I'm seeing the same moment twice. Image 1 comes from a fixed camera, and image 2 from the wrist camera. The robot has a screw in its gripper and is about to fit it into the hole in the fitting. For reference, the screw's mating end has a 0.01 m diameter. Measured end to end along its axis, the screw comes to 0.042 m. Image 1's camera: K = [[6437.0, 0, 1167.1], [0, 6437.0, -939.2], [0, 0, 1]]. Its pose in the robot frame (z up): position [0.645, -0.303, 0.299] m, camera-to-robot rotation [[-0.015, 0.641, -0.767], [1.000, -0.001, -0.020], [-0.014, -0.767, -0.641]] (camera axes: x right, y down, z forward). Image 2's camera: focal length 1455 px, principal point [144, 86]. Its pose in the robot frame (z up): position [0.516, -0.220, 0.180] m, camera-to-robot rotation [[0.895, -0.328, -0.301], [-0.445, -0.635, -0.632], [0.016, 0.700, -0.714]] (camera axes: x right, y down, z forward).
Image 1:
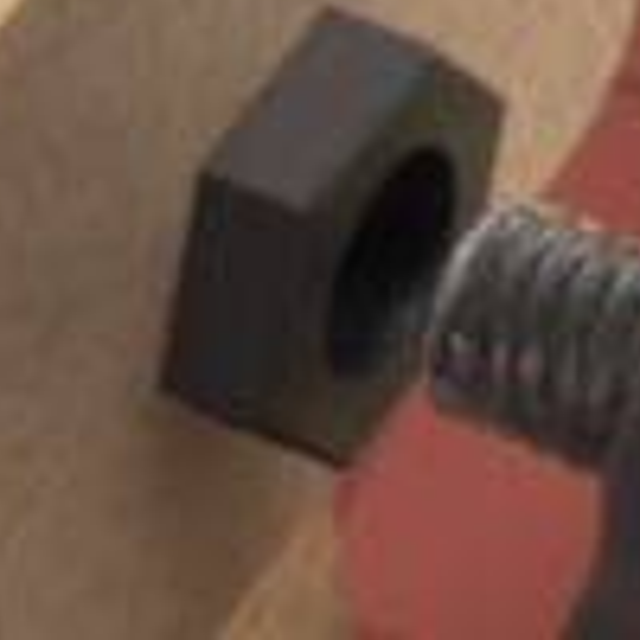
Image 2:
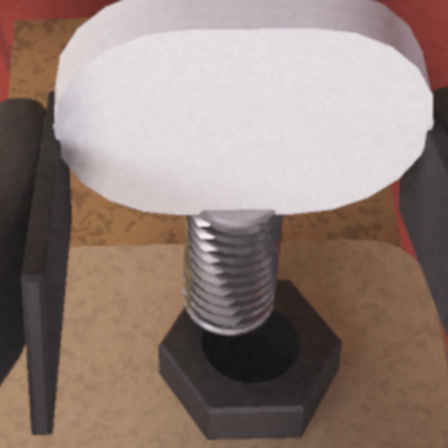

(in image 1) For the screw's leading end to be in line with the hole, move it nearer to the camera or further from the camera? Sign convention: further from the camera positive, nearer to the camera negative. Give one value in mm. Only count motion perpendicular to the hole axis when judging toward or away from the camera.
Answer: -4.3
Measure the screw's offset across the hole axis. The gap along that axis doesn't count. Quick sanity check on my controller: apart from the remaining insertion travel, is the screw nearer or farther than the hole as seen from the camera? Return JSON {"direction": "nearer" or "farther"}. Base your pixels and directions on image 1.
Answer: {"direction": "farther"}
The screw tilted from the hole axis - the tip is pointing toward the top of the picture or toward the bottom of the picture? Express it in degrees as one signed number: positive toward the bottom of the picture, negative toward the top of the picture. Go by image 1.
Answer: -1
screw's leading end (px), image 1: [477, 302]
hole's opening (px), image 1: [392, 262]
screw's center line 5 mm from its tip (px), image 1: [578, 344]
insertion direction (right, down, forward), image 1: [-0.90, -0.28, 0.35]
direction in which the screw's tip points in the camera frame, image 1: [-0.89, -0.28, 0.36]
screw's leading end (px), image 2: [228, 300]
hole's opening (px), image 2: [250, 341]
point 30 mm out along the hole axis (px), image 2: [262, 150]
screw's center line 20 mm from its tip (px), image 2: [236, 175]
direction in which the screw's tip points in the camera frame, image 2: [0.00, 0.71, 0.70]
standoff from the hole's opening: 2.5 mm
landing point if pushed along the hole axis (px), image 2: [228, 314]
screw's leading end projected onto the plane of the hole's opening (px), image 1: [427, 282]
